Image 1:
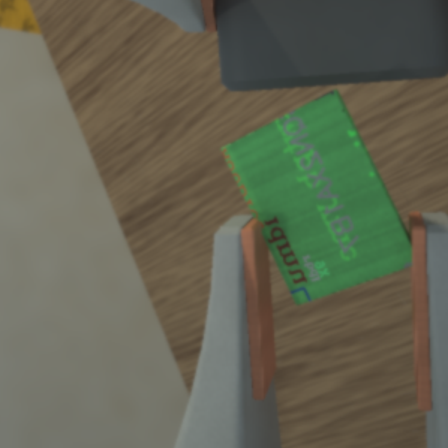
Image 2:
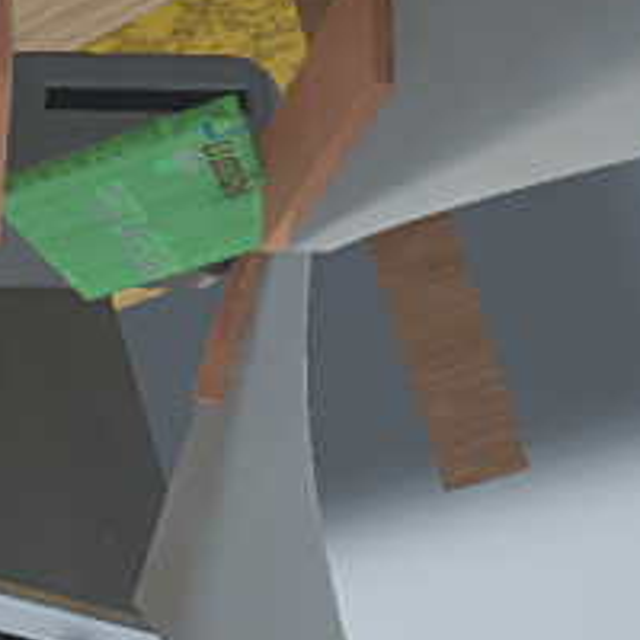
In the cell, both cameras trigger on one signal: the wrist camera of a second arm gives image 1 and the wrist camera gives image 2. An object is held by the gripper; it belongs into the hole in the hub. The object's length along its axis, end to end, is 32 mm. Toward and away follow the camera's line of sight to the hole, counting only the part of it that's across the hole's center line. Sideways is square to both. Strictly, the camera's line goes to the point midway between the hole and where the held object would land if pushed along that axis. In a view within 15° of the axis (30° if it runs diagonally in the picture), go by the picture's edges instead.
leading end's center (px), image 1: (276, 119)
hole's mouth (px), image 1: (310, 86)
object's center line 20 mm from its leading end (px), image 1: (326, 221)
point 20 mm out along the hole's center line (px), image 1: (315, 178)
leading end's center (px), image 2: (184, 263)
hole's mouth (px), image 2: (146, 97)
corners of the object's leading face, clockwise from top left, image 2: (84, 285), (286, 222), (290, 239), (87, 301)
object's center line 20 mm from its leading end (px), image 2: (139, 198)
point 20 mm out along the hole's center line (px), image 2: (175, 0)
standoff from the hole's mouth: 5.7 mm
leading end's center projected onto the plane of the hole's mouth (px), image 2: (175, 281)
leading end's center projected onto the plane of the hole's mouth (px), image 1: (274, 87)

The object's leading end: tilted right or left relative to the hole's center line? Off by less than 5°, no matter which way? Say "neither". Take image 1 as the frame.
left

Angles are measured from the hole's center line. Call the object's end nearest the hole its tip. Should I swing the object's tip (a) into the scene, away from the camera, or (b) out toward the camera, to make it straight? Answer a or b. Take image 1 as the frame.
b

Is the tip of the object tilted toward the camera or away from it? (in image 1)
away

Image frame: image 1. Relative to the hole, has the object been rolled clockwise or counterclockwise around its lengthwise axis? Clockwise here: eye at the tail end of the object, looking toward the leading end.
counterclockwise

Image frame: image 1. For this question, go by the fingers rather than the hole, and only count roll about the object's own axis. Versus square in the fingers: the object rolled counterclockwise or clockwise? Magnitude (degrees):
10.9° counterclockwise

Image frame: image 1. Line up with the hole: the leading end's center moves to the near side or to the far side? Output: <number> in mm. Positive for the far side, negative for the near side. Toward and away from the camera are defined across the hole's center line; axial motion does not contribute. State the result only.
22.9

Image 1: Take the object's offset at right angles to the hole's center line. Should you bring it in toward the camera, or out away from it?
Out away from it

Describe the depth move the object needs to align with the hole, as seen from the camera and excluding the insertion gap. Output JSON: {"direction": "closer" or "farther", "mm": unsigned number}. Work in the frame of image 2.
{"direction": "farther", "mm": 21.0}

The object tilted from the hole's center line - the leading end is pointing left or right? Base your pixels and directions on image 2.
right

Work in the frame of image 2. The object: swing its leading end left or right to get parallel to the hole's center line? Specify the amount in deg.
21.2° left
